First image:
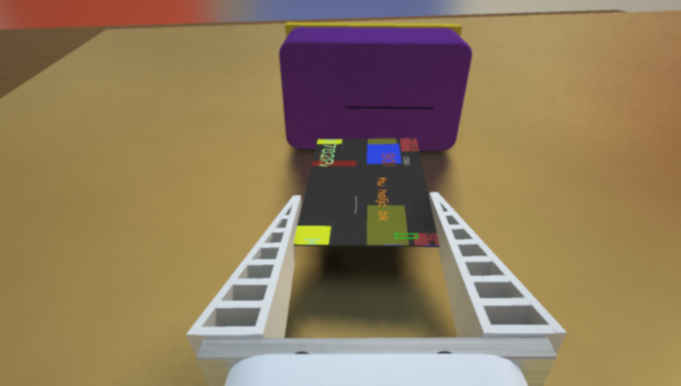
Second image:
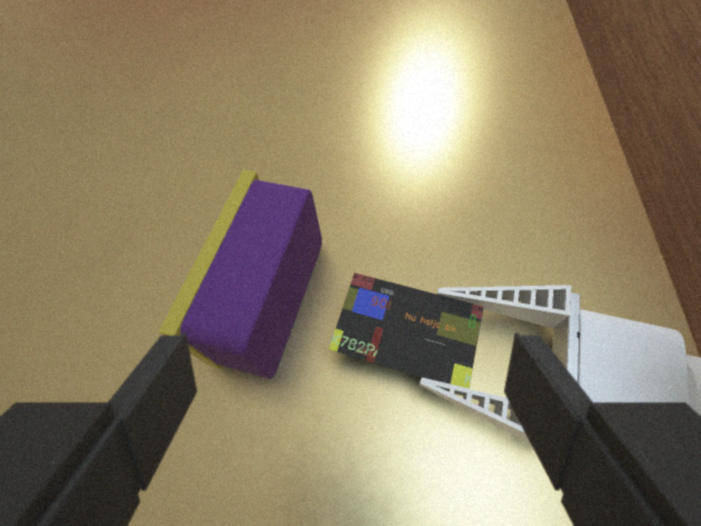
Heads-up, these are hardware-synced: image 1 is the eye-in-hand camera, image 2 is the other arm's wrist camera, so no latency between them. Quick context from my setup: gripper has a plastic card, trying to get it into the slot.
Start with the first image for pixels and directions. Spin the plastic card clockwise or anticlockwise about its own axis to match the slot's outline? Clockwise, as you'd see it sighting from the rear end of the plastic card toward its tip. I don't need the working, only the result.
clockwise

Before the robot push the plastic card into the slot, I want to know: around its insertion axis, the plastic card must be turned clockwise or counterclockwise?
Clockwise

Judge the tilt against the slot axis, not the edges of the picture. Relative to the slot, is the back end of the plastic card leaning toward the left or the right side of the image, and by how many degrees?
Toward the left side, 2 degrees

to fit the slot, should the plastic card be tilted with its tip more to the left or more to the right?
left

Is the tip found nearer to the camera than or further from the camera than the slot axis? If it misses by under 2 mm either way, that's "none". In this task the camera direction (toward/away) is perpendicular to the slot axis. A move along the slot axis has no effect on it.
further

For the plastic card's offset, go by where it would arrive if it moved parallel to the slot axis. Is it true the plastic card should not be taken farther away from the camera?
Yes

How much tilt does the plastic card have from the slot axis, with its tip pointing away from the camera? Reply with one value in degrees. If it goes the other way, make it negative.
0

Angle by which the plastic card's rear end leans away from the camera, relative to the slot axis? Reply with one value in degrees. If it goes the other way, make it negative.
0

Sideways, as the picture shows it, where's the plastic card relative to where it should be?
Too far left
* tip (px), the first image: (366, 139)
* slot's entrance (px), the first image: (389, 107)
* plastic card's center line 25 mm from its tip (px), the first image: (366, 162)
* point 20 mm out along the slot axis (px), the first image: (391, 120)
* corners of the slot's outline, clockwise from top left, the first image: (346, 106), (432, 107), (431, 109), (346, 108)
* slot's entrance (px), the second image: (298, 274)
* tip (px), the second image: (341, 309)
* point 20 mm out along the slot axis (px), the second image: (327, 281)
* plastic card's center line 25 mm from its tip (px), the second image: (379, 319)
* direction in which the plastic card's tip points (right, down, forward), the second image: [-0.95, -0.25, 0.18]
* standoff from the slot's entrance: 34.0 mm
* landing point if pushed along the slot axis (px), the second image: (292, 297)
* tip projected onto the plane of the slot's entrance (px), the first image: (365, 115)
